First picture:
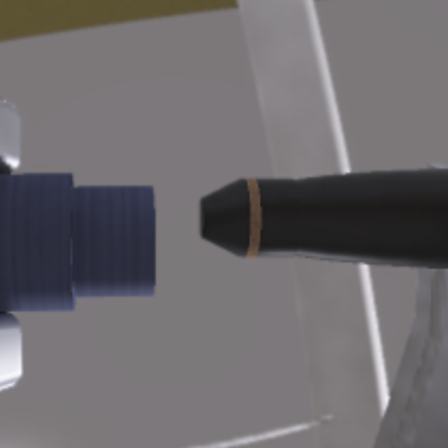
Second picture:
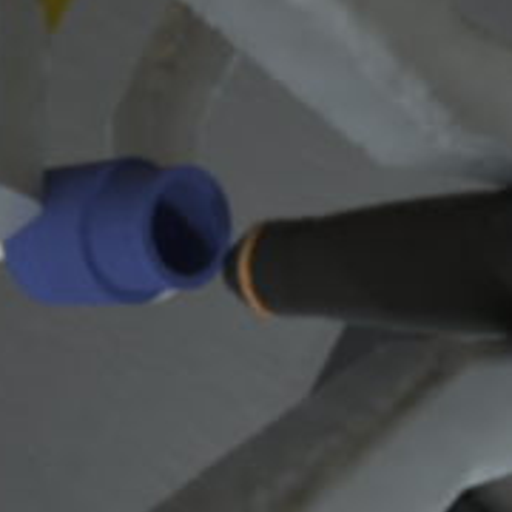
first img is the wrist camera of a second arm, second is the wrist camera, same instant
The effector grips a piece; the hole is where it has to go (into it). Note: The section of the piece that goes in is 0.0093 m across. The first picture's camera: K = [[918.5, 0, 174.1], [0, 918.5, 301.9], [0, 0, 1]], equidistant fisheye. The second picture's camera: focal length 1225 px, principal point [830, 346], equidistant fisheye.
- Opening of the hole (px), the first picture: [152, 240]
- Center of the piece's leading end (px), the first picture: [201, 217]
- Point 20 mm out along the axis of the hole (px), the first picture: [328, 239]
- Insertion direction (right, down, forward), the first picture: [-1.00, 0.01, -0.08]
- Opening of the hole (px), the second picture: [187, 226]
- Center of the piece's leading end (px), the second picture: [238, 269]
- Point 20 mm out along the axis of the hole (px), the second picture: [331, 218]
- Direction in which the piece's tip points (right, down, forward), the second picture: [-0.94, -0.02, 0.33]
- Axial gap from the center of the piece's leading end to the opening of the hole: 5.8 mm
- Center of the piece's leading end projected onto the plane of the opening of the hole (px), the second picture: [200, 270]
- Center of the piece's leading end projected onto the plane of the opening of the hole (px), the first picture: [150, 218]
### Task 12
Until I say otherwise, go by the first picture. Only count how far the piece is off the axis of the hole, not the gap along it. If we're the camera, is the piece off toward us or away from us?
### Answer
away from us
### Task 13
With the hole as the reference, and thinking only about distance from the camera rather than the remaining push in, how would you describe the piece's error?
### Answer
Further from the camera than the target
